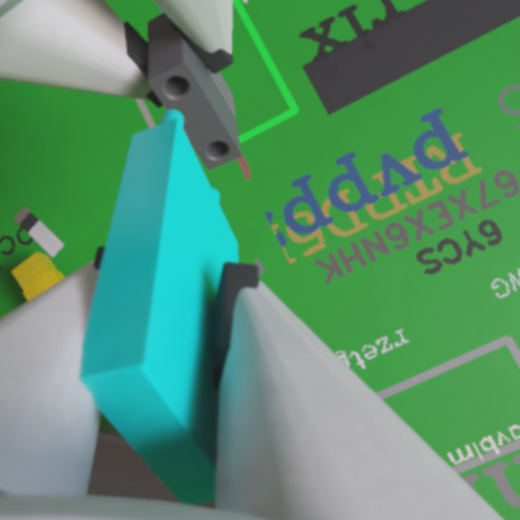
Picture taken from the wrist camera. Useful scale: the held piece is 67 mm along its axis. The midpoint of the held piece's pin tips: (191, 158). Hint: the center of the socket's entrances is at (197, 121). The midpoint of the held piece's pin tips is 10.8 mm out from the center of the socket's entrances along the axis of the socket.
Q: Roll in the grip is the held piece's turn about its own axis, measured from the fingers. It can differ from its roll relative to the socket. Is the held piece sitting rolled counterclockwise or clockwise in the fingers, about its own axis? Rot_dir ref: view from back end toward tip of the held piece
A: Counterclockwise
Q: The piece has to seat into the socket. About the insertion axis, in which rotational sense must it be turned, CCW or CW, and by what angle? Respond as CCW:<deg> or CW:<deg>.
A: CCW:5
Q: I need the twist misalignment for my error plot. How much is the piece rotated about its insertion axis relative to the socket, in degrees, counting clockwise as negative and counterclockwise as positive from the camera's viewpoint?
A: -5°
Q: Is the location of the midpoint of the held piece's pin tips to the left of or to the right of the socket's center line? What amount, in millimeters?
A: Left, 1.9 mm
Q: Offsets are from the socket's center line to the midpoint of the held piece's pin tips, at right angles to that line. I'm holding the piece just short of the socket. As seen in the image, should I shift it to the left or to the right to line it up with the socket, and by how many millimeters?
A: To the right, 1.9 mm
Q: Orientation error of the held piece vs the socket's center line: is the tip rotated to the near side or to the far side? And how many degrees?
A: Far side, 10 deg
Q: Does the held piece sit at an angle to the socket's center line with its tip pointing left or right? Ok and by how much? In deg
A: Right, 5 deg
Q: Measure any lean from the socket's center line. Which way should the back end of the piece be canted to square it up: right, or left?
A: It should be canted right.
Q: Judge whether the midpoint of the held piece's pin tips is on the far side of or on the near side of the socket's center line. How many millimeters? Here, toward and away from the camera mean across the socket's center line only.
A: Far side, 0.7 mm
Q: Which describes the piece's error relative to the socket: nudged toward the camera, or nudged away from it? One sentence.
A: It's nudged away from the camera.
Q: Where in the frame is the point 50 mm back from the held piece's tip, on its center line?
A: (174, 342)
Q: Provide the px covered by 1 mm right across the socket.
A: 4.6
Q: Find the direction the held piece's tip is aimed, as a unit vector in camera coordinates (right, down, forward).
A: [0.08, -0.67, 0.73]
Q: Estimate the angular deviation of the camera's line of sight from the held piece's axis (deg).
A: 32 deg
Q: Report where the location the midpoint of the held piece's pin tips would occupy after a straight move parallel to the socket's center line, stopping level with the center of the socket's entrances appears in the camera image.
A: (189, 124)
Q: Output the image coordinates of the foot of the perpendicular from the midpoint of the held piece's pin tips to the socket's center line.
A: (201, 154)
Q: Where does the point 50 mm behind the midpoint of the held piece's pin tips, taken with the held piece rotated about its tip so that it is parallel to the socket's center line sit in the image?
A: (208, 375)
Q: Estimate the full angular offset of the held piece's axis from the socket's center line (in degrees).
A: 12 deg
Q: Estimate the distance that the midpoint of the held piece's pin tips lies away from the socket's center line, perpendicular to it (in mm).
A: 2.1 mm
